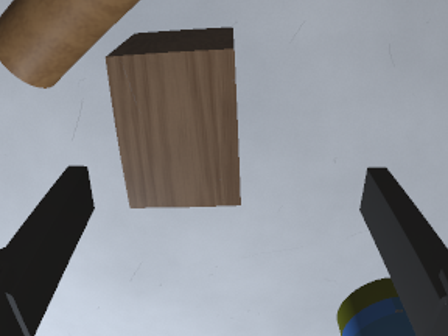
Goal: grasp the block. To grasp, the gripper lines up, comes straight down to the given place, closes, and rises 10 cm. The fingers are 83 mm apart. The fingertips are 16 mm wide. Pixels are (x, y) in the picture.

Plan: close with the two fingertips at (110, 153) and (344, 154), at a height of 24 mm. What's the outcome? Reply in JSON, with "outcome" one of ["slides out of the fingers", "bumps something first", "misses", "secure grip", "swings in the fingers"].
{"outcome": "secure grip"}
